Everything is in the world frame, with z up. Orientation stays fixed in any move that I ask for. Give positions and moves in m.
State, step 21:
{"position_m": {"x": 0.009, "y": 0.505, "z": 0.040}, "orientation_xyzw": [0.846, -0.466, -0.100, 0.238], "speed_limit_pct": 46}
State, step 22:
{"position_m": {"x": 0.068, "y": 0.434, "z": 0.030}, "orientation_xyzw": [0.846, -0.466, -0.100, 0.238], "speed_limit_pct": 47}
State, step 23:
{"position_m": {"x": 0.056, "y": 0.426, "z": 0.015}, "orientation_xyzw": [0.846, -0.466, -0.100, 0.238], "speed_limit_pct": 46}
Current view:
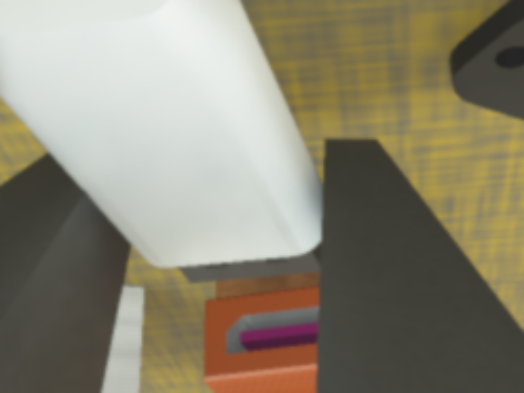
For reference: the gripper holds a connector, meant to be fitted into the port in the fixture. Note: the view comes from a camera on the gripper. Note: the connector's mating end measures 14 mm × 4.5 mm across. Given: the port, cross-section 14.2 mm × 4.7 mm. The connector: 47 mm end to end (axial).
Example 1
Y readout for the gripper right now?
0.426 m

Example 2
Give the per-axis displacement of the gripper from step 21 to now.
{"x": 0.047, "y": -0.079, "z": -0.025}

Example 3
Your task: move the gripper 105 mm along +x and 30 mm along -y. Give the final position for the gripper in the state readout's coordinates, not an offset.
{"x": 0.161, "y": 0.396, "z": 0.015}

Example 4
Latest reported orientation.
[0.846, -0.466, -0.100, 0.238]
